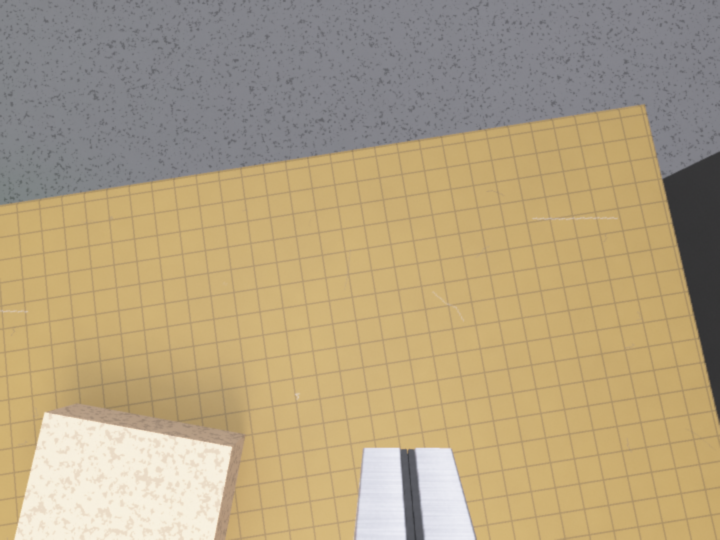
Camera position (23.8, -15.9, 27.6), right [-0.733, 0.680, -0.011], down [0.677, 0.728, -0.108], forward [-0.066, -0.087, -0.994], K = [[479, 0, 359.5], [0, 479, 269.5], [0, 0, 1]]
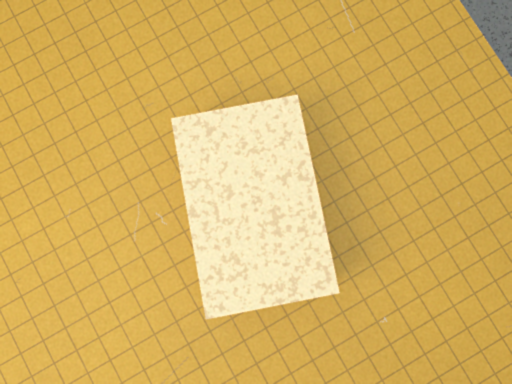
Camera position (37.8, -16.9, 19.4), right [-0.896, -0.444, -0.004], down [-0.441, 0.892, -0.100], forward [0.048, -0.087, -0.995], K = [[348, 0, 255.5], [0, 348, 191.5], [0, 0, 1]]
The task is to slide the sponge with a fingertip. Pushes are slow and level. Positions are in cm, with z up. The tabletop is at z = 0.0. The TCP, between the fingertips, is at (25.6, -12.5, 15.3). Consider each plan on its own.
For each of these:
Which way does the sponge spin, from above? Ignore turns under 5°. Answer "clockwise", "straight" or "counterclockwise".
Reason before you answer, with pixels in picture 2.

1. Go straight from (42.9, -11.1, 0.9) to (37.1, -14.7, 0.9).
Center of mass: (253, 205)
Path: (121, 284) to (251, 271)
Looking along the push, its line passes 3.4 cm right of the center of mass.
Pushing on the right turns it counterclockwise.
Answer: counterclockwise

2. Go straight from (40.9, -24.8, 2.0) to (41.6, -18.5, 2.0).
Center of mass: (253, 205)
Path: (272, 63) to (203, 164)
Looking along the push, its line passes 3.2 cm right of the center of mass.
Pushing on the right turns it counterclockwise.
Answer: counterclockwise
